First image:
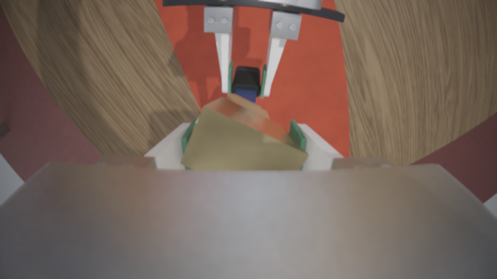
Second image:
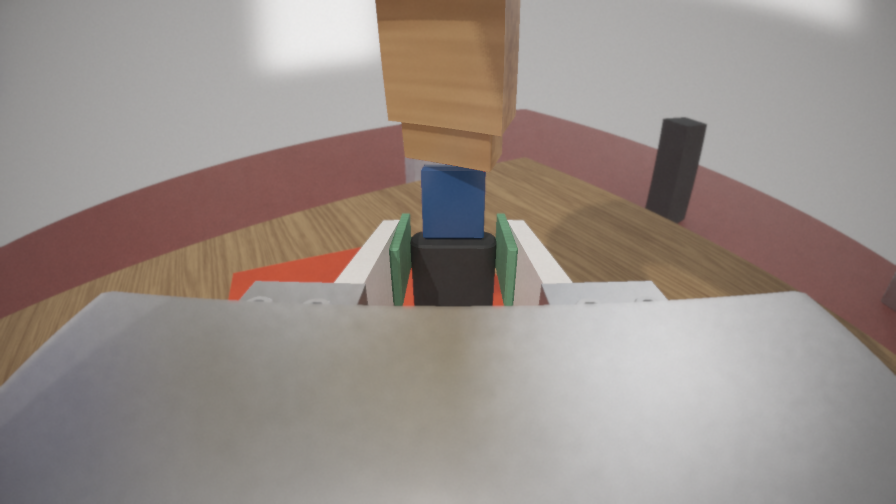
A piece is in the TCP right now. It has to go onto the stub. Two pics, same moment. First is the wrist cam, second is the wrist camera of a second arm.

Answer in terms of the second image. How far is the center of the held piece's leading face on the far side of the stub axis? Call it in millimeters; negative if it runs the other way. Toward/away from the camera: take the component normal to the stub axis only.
0

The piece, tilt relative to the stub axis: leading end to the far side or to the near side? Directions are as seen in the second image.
Far side

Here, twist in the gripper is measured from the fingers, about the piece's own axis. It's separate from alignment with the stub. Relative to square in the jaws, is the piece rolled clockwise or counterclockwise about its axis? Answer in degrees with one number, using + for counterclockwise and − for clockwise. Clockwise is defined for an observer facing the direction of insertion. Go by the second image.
-26

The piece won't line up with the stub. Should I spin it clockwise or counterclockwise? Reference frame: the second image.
Spin it 21° counterclockwise.

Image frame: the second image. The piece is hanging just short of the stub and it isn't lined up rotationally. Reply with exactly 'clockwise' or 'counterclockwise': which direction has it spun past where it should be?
clockwise

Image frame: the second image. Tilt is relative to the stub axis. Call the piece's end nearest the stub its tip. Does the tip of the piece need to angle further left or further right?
Further left

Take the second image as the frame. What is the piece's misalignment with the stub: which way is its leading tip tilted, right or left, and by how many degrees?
Right, 2 degrees
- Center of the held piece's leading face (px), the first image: [244, 106]
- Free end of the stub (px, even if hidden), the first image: [244, 104]
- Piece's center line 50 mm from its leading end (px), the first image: [244, 134]
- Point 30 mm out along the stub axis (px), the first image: [241, 132]
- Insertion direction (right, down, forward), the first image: [0.03, -0.66, 0.75]
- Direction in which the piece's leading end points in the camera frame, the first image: [-0.03, -0.41, 0.91]
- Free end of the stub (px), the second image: [453, 165]
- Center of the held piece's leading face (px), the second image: [453, 155]
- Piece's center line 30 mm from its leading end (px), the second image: [449, 33]
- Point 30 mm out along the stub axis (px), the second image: [453, 43]
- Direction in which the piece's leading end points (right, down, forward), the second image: [0.03, 0.73, 0.69]
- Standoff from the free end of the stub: 3 mm
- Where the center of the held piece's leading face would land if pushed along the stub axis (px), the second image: [453, 165]
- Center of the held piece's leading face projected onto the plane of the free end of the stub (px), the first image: [244, 104]
